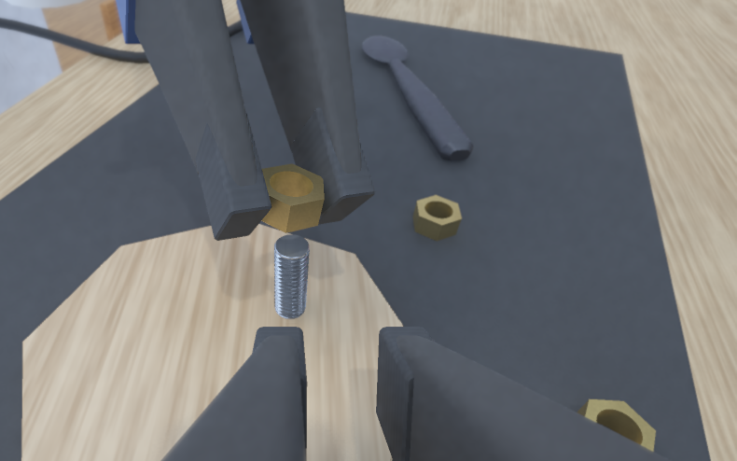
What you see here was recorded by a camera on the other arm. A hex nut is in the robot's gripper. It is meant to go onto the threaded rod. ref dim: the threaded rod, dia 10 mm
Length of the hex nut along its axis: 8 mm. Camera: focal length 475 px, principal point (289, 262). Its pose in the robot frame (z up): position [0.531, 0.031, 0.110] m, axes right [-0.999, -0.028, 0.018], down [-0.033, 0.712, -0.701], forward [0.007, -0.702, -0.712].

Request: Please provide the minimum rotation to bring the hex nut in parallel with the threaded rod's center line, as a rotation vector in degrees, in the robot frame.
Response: [-2, 7, 0]
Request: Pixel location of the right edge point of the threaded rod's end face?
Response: (309, 245)
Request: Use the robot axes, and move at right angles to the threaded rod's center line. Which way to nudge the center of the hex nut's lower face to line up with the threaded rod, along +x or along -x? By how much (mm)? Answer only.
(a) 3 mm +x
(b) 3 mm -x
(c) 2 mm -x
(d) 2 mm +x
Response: c
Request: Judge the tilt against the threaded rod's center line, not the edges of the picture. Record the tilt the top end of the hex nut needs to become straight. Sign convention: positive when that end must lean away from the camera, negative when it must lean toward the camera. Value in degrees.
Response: -2°
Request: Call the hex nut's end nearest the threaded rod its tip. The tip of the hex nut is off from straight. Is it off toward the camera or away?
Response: toward
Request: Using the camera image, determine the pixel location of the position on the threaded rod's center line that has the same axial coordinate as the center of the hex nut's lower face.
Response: (292, 211)
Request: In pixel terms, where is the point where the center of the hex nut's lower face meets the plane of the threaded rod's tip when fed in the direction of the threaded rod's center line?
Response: (286, 245)
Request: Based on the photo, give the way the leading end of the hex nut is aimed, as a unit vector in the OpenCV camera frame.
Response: [-0.14, 0.72, 0.68]
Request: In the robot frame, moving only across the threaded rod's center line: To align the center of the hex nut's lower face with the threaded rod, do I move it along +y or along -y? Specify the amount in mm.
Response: 0 mm
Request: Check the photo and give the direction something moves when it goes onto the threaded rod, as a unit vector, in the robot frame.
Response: [0.00, 0.00, -1.00]
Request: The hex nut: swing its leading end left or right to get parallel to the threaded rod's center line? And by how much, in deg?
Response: 7° right
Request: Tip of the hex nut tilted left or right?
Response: Left
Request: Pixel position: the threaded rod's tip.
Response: (291, 245)
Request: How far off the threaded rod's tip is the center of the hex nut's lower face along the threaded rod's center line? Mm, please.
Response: 12 mm
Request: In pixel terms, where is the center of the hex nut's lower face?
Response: (286, 211)
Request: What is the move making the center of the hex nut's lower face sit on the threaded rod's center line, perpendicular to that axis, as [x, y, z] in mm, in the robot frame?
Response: [-1.6, 0.1, 0.0]
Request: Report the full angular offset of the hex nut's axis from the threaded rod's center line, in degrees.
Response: 8
